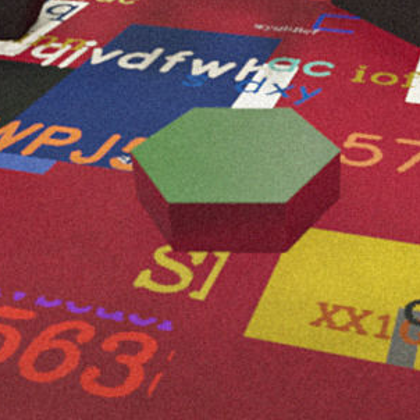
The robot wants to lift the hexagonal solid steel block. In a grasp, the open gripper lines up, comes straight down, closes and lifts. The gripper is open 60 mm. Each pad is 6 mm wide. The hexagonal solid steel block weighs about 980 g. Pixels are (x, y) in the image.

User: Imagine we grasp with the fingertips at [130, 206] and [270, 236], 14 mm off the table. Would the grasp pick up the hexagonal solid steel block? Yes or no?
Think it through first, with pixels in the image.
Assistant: Way in: clear.
The fingers overlap it by 10 mm from their tips.
They meet a corner or a slope.
That's too steep for friction to hold.
Answer: No
